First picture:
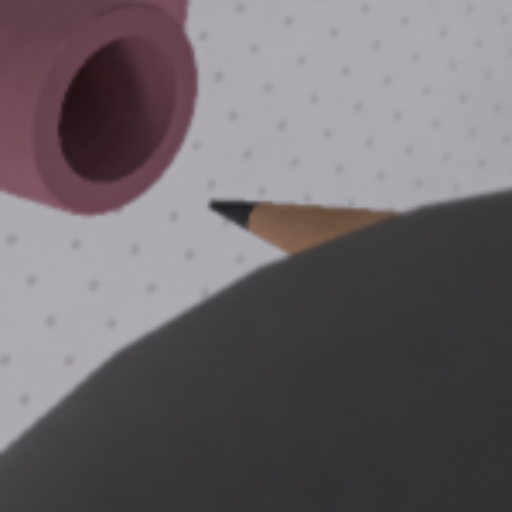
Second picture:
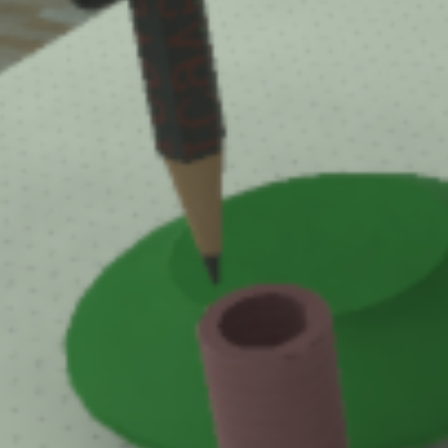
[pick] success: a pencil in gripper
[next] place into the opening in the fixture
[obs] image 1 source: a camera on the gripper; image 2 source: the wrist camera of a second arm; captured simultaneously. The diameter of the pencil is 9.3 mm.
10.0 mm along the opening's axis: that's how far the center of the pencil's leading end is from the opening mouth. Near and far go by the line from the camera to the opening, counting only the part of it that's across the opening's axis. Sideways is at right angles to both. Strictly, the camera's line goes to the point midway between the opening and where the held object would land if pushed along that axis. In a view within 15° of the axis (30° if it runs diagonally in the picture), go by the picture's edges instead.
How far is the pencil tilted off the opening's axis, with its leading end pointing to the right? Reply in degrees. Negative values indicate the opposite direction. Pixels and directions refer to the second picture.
0

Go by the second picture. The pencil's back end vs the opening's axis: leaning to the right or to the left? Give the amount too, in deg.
0°

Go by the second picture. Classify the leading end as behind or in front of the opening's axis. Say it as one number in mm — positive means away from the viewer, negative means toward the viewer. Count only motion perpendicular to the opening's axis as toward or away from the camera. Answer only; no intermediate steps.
-3.6

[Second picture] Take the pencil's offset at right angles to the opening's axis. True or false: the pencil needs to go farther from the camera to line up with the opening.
True
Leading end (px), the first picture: (212, 204)
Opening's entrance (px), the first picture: (119, 109)
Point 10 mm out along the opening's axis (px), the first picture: (206, 132)
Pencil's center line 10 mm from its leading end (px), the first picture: (303, 231)
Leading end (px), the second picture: (216, 283)
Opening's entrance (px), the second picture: (264, 320)
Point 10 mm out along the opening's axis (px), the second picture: (254, 260)
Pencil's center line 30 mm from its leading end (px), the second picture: (181, 83)
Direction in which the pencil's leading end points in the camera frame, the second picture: [0.10, 0.82, 0.56]
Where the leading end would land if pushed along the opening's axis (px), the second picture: (226, 342)
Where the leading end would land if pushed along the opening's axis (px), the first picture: (127, 179)
